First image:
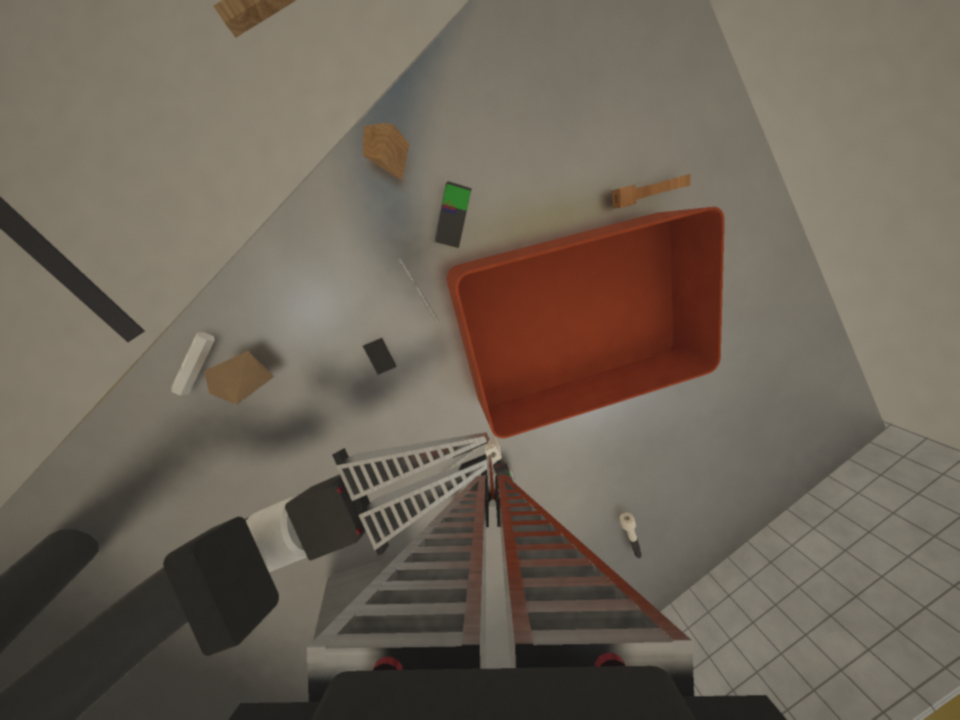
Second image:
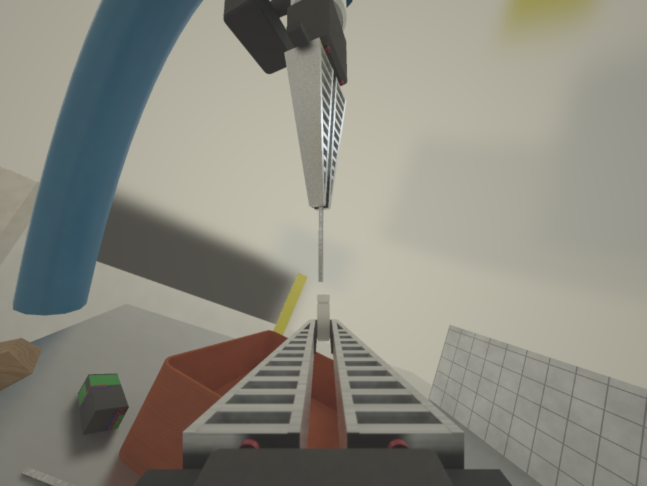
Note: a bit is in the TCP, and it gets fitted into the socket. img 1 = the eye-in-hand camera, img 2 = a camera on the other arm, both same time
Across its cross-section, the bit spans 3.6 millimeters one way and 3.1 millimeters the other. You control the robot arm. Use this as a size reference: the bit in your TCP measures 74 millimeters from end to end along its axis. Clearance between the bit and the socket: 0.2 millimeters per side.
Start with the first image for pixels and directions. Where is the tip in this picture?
(489, 457)
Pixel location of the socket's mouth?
(493, 454)
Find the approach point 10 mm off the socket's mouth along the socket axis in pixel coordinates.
(493, 459)
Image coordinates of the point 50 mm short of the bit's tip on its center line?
(491, 484)
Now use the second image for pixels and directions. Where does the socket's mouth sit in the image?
(323, 293)
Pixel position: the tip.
(320, 282)
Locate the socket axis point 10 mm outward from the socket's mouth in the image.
(323, 280)
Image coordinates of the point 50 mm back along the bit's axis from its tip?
(321, 216)
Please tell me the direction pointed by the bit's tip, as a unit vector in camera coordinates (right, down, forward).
[0.00, 0.99, -0.15]
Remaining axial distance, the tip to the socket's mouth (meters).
0.0086 m
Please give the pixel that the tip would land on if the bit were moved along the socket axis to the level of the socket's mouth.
(320, 294)
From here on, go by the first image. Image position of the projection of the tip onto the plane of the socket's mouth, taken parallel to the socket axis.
(489, 453)
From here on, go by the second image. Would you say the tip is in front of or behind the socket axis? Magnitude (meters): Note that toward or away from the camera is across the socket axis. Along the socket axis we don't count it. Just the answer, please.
in front, 0.0022 m
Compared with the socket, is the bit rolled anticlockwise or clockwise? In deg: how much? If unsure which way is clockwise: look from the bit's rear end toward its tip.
Hard to tell from this view: probably between 12° clockwise and 32° anticlockwise. A closer look or another angle would help.
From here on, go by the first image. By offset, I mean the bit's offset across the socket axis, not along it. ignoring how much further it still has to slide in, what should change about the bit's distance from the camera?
make it farther
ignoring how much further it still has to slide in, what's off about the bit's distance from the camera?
it's too close
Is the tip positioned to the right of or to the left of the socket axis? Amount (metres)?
left, 0.0028 m
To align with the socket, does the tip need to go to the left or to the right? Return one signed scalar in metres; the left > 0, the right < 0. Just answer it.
-0.0028
